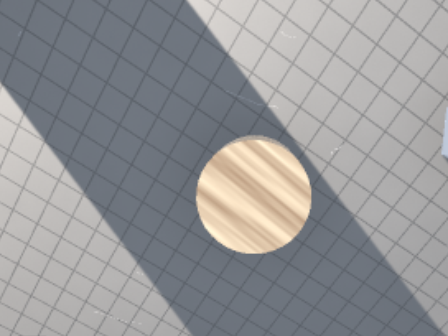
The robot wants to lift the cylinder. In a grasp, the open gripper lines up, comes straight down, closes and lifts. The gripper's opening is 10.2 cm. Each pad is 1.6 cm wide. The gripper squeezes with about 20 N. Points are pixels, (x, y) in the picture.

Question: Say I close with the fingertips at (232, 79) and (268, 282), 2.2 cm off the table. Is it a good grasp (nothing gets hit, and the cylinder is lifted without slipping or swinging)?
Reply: Yes
